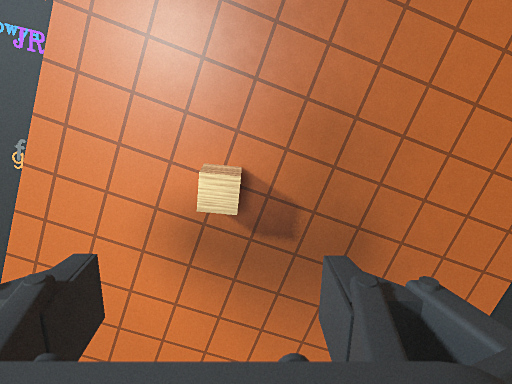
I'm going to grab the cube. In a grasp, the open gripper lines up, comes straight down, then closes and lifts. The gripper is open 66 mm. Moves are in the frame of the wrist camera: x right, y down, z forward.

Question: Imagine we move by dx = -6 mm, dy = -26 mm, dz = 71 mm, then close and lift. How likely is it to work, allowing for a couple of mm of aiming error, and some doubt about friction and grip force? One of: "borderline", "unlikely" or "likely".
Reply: unlikely

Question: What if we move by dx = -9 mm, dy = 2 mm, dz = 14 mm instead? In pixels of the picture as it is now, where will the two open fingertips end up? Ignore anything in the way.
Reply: (92, 282) and (286, 283)

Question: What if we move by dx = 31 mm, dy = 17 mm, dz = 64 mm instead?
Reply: (225, 286) and (360, 287)

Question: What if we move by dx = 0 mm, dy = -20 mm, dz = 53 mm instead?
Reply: (153, 211) and (299, 212)

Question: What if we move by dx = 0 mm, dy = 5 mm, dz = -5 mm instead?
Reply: (94, 306) and (323, 307)

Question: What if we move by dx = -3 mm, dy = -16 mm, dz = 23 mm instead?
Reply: (121, 226) and (300, 227)

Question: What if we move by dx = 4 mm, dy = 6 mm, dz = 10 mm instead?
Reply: (126, 295) and (327, 296)
